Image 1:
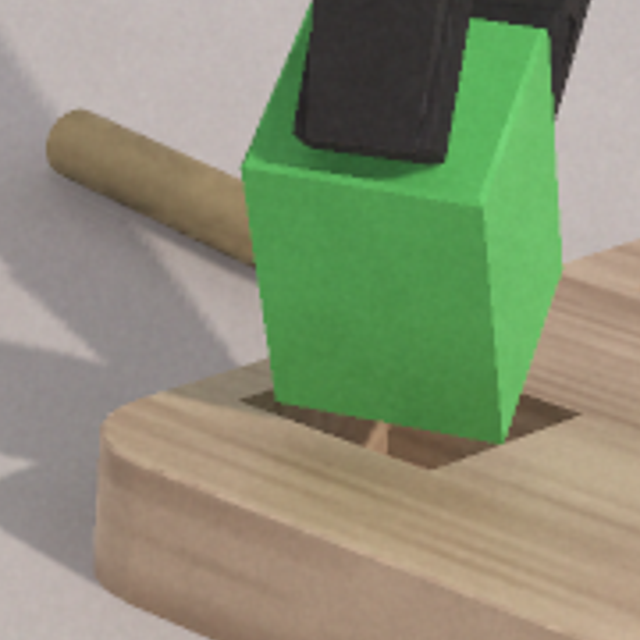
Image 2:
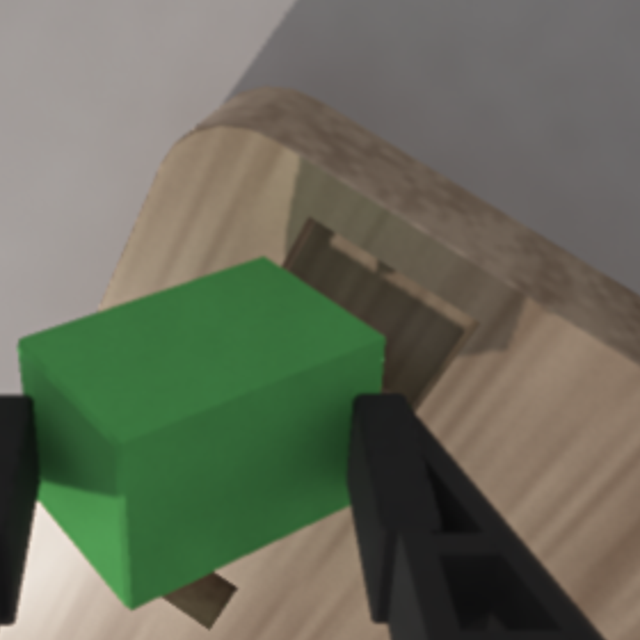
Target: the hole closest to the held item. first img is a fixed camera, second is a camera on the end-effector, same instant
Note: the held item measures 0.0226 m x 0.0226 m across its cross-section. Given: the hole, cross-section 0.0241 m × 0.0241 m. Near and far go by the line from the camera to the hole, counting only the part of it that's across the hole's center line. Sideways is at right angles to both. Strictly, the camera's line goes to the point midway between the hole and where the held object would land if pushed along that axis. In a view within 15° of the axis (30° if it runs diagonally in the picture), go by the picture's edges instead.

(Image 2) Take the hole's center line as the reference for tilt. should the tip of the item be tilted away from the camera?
yes

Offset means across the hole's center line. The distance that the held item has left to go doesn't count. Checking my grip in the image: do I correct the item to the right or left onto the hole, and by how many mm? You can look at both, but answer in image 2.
Right, 1 mm

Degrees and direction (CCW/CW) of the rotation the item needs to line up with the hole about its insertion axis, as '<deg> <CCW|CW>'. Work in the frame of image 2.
23.3 CW

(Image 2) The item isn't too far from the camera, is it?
Yes, it is.

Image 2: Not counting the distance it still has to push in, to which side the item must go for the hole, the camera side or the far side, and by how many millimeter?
To the camera side, 1 mm.

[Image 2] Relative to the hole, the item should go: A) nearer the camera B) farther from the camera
A

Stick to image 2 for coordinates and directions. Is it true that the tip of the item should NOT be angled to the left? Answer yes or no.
no

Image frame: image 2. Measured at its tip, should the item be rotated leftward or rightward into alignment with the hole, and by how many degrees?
Leftward, 28.1°

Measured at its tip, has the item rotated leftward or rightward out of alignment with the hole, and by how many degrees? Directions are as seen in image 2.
Rightward, 28.1°
